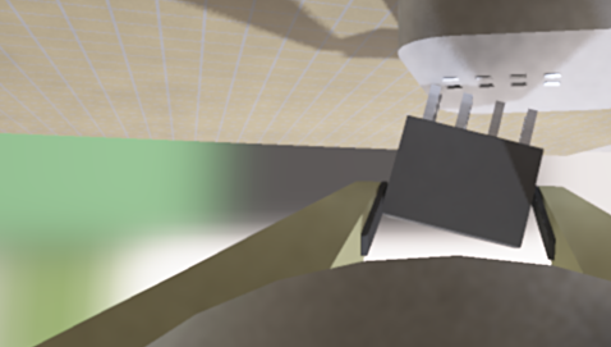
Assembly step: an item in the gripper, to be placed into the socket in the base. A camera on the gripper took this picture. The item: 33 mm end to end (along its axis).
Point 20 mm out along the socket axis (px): [503, 164]
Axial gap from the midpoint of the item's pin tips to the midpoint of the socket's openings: 4 mm
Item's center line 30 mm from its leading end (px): [454, 220]
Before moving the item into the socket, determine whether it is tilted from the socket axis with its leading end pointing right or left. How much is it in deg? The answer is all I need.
Right, 15°
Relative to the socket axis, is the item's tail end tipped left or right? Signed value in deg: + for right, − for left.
-15
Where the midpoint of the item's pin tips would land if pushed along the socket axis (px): [483, 88]
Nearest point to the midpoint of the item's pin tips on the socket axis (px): [502, 95]
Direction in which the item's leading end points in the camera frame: [0.24, -0.95, 0.18]
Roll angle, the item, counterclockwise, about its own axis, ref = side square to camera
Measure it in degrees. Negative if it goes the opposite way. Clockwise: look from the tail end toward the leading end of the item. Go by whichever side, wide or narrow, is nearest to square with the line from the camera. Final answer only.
+1
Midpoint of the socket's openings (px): [501, 81]
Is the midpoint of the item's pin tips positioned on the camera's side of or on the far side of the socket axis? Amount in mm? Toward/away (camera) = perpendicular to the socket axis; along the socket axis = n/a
Far side, 7 mm
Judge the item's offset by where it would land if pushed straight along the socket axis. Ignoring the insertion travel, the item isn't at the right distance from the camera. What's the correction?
Bring it closer to the camera.
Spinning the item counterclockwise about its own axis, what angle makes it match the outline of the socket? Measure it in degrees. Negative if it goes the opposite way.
+6
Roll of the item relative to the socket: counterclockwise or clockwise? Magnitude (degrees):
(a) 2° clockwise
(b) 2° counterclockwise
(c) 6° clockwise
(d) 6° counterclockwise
c
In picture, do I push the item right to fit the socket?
Yes
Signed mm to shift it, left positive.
-4 mm
